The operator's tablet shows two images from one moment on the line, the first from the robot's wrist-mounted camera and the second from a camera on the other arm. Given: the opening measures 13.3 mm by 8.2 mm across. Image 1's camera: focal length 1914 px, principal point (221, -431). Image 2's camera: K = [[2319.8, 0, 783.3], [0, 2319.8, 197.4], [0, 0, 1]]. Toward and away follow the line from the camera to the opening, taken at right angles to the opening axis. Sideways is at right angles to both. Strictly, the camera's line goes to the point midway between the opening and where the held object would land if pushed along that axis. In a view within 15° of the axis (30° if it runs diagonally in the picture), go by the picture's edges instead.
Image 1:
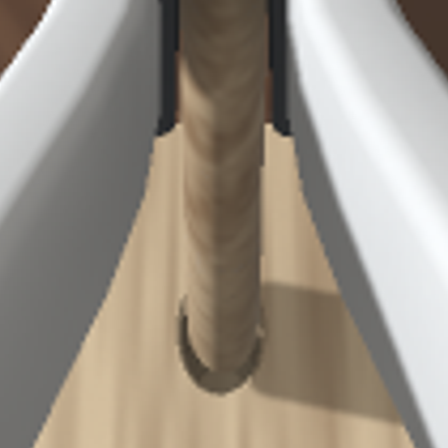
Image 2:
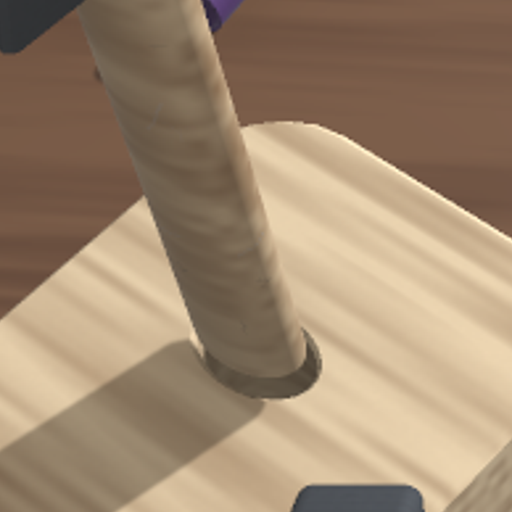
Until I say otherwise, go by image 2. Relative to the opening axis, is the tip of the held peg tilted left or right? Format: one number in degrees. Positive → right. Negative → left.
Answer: 0
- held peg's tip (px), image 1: (223, 313)
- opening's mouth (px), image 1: (221, 329)
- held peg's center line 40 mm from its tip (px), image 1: (223, 74)
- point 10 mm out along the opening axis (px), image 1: (221, 276)
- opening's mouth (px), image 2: (255, 350)
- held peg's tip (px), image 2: (249, 334)
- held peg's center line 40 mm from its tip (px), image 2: (148, 35)
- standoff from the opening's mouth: 2.7 mm
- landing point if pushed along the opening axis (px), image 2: (255, 352)
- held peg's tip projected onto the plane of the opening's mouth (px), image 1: (223, 328)
